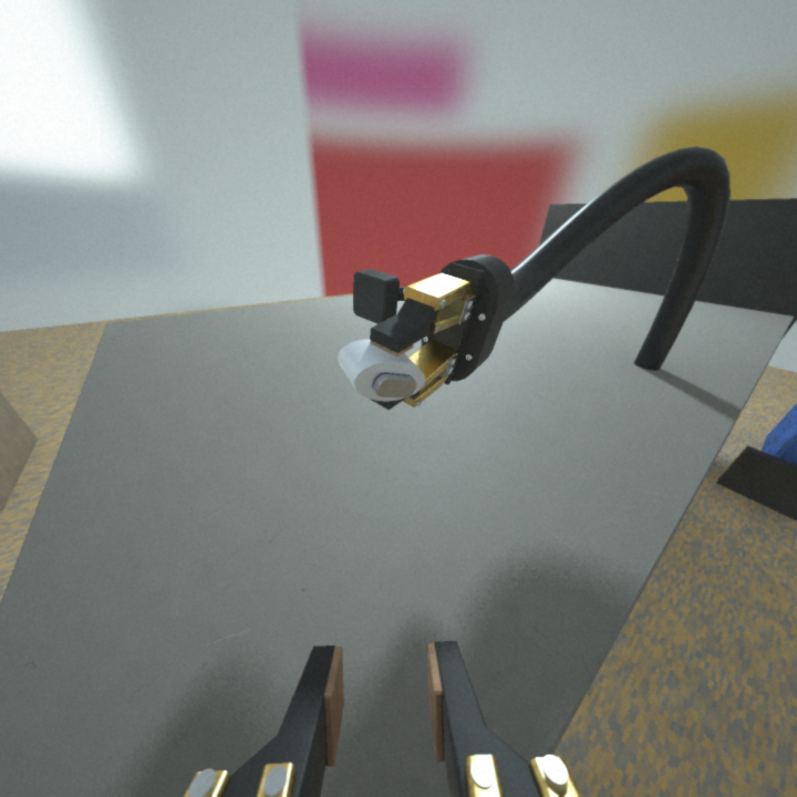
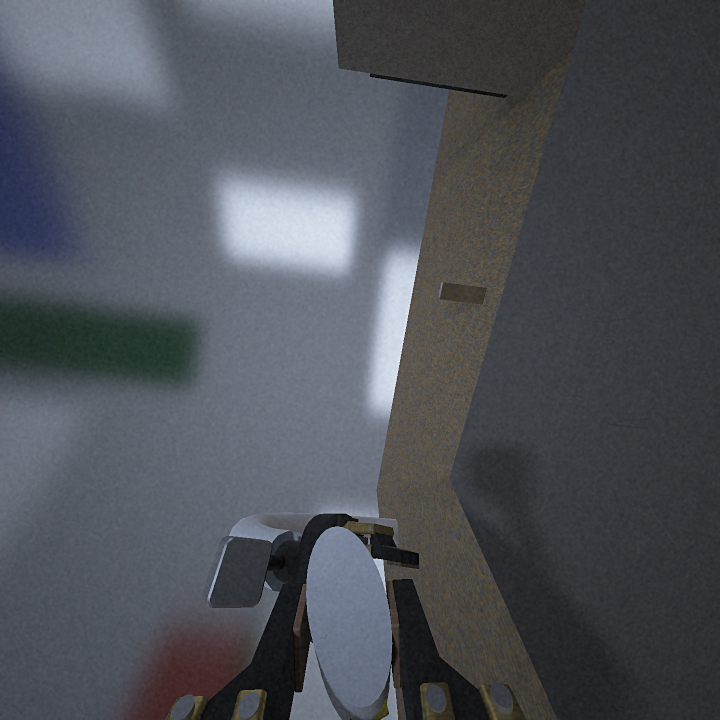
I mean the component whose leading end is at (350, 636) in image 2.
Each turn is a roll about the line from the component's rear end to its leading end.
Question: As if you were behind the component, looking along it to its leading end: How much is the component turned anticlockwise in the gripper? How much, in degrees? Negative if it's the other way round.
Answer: 16
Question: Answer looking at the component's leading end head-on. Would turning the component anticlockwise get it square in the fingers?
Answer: yes
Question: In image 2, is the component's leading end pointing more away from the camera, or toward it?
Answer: away
